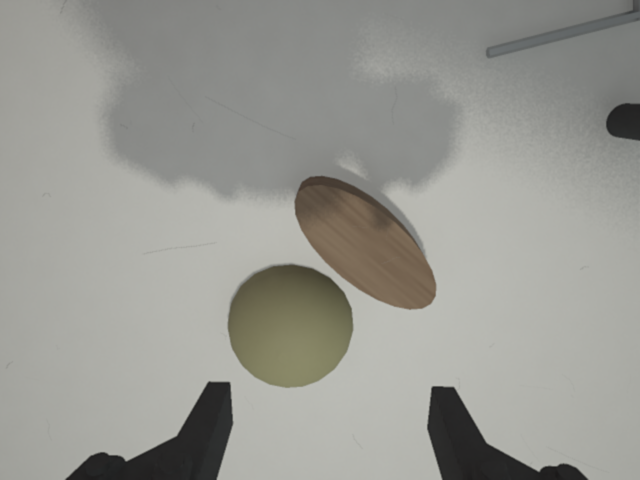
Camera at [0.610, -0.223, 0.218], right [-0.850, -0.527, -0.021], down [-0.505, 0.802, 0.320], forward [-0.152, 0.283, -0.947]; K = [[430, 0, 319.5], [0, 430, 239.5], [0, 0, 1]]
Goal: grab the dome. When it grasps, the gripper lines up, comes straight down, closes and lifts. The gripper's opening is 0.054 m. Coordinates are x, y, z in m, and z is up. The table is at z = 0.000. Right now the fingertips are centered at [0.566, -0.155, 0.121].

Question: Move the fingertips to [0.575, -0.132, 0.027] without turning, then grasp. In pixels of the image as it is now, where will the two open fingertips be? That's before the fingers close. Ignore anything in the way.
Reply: [235, 298] and [344, 300]

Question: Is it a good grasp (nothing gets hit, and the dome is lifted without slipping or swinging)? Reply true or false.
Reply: false
